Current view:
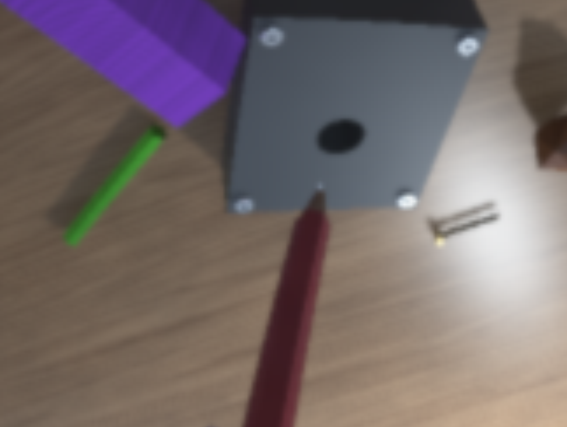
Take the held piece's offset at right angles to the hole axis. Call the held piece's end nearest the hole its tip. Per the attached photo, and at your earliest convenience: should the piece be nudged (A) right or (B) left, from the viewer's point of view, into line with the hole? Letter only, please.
A

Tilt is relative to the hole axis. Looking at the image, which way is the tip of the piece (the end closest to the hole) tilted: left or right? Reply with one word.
right

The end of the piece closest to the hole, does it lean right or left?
It leans right.

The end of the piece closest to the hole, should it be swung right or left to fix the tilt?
It should be swung left.

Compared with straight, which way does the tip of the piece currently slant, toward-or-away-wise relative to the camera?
Away from the camera

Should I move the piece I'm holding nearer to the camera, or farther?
I should move it farther.

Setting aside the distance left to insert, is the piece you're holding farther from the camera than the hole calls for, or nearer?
Nearer
